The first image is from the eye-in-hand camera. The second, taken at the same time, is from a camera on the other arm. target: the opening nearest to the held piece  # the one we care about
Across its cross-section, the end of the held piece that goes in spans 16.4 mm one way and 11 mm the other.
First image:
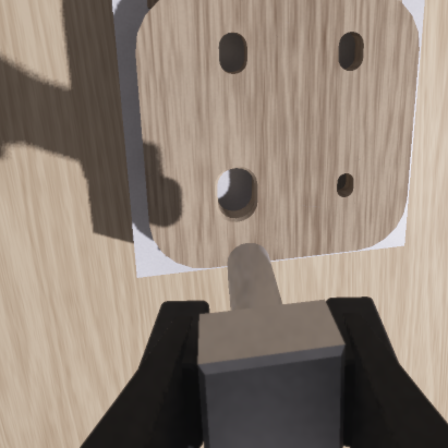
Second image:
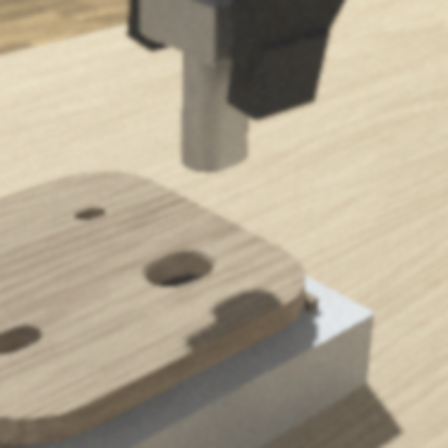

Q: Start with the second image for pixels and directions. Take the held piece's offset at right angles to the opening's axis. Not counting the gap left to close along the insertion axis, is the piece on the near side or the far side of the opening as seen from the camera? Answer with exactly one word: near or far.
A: far
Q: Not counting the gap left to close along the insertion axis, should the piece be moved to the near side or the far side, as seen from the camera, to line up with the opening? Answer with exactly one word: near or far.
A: near
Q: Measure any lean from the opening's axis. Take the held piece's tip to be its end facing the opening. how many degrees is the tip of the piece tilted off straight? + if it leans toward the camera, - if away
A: -3°
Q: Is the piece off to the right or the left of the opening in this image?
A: The right
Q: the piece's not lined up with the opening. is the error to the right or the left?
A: to the right
